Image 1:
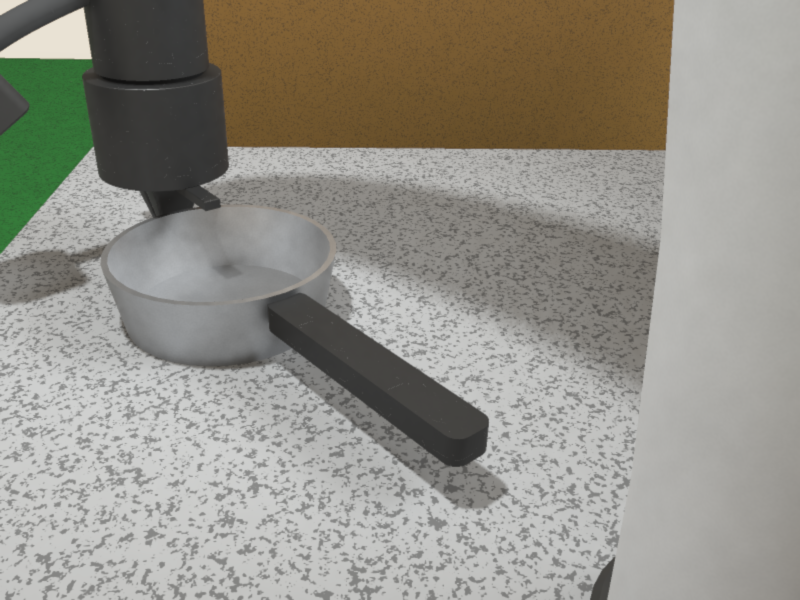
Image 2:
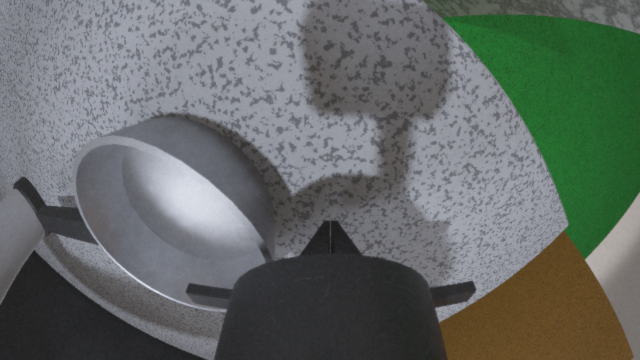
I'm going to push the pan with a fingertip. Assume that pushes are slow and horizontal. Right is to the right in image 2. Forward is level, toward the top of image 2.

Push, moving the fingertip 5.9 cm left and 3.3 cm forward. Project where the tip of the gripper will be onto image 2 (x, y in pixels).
[211, 171]

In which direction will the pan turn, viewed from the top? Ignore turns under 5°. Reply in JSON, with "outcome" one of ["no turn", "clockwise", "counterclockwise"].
{"outcome": "counterclockwise"}
